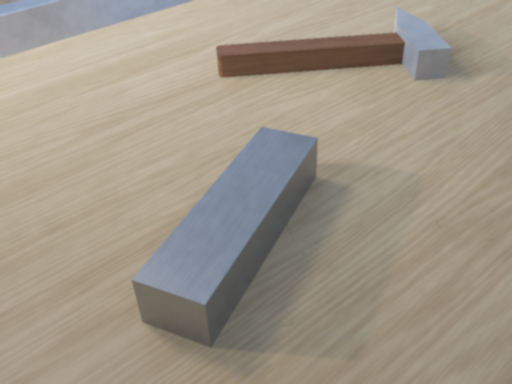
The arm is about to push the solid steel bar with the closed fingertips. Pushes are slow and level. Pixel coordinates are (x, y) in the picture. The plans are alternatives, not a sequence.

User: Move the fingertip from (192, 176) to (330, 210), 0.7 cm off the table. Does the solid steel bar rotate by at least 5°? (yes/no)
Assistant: yes

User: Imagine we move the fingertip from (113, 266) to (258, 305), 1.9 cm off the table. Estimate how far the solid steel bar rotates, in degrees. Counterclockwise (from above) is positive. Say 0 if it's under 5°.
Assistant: 38

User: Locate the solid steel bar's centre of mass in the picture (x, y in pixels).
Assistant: (240, 219)

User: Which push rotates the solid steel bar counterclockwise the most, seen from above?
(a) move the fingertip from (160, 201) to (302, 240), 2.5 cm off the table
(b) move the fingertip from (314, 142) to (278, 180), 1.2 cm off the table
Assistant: (a)

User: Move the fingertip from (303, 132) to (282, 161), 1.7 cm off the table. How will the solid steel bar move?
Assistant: It slides along with almost no turn.

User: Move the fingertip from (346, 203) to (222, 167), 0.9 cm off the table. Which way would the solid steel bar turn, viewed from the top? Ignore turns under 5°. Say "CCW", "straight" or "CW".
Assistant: CCW

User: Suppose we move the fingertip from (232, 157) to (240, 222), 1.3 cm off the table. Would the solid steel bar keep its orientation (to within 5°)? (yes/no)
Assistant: no

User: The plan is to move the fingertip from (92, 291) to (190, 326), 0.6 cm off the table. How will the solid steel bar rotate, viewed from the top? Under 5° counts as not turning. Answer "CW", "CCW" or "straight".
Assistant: CCW

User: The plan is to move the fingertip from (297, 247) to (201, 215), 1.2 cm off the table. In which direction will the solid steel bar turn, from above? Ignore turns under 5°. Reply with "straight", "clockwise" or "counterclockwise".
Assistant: clockwise
